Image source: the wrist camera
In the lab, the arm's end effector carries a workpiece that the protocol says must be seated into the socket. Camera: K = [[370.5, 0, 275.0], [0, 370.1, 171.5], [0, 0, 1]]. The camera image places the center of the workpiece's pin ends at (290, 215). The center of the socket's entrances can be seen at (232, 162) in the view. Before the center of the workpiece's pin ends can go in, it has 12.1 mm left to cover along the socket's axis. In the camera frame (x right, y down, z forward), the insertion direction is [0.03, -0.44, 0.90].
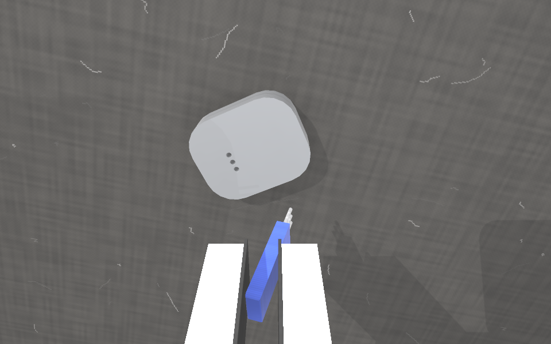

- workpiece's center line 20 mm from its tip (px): (269, 270)
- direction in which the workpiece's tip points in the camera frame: [0.29, -0.57, 0.77]
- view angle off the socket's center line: 26°
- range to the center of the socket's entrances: 11.3 cm
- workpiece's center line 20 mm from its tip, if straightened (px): (291, 261)
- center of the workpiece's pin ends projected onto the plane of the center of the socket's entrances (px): (290, 194)
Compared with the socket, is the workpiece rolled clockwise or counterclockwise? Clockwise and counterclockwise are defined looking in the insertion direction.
clockwise
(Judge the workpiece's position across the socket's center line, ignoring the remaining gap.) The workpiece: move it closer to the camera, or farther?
Closer
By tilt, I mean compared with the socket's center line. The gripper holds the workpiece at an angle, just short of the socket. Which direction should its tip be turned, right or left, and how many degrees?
Left, 14 degrees
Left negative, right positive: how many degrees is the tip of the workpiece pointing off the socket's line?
14°
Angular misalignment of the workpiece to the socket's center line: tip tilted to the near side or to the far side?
near side
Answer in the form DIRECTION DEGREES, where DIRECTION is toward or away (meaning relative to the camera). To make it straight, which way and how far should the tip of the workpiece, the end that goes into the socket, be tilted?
away 13
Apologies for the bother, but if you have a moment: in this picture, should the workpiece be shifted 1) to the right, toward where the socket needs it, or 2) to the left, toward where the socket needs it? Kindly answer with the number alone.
2
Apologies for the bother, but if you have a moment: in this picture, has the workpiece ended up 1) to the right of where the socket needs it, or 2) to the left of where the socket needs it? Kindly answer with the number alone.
1
